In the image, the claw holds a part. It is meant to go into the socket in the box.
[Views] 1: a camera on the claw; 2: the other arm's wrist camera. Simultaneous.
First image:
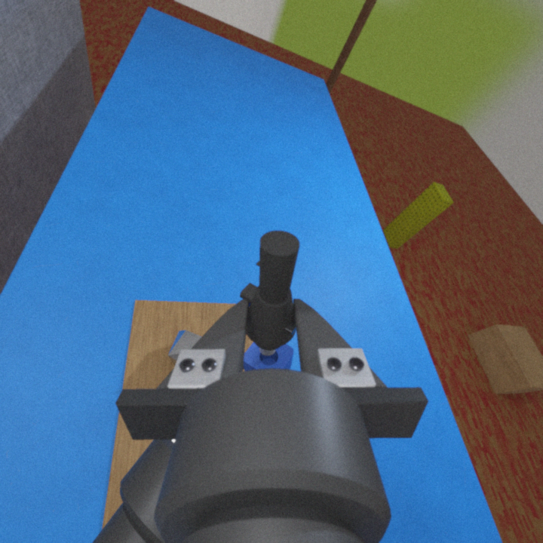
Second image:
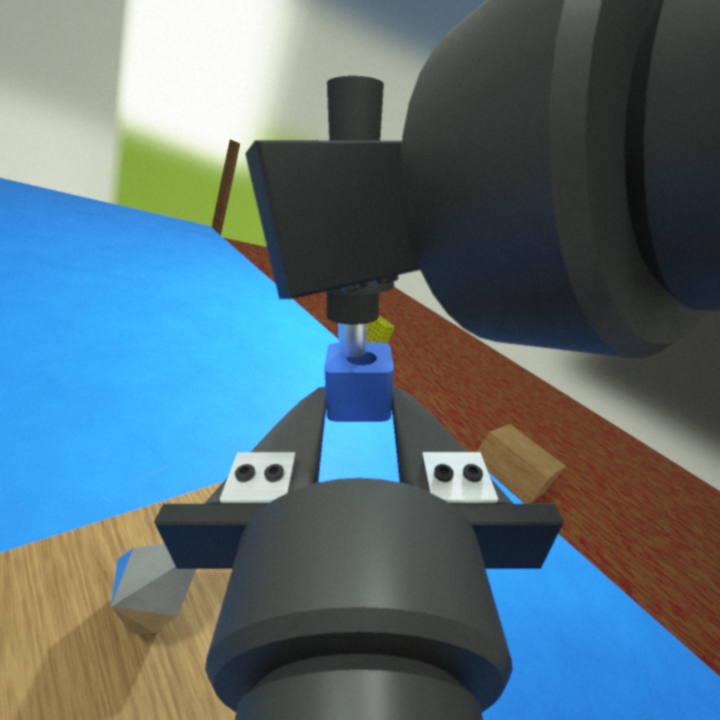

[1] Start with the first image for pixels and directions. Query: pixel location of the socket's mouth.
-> (268, 356)
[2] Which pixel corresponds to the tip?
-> (267, 348)
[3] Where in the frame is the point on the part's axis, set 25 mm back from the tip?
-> (269, 326)
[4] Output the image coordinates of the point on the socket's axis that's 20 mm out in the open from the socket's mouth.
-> (269, 340)
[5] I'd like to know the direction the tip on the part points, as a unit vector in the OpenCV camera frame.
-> [-0.07, 0.71, 0.70]
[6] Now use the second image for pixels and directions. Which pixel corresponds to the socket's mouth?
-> (361, 357)
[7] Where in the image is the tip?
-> (352, 352)
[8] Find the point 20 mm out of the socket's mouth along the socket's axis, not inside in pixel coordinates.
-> (362, 309)
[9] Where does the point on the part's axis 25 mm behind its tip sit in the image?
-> (352, 290)
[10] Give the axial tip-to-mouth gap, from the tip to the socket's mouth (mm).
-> 0
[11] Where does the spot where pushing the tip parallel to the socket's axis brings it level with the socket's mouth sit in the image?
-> (352, 353)
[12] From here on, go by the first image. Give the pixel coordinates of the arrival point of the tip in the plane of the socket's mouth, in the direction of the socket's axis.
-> (267, 348)
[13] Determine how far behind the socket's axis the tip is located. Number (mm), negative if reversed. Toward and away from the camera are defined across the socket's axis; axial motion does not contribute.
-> 5
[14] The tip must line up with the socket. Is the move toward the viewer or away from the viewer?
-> toward
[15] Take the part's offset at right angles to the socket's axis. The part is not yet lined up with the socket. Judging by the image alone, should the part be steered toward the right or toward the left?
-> Toward the right
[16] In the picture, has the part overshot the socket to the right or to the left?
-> It has overshot to the left.
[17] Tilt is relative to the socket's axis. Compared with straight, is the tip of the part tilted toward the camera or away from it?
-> The tip is tilted 2.4° toward the camera.
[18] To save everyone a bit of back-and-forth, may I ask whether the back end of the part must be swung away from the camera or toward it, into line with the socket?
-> Toward
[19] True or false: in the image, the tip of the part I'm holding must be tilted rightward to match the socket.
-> True
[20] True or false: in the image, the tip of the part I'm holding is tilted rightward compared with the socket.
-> False
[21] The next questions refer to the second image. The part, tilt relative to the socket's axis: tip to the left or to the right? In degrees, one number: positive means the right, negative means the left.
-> -1.1
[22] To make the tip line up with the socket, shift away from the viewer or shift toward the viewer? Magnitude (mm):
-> 4 mm toward
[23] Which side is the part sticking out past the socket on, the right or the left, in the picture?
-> left
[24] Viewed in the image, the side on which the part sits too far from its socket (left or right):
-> Left
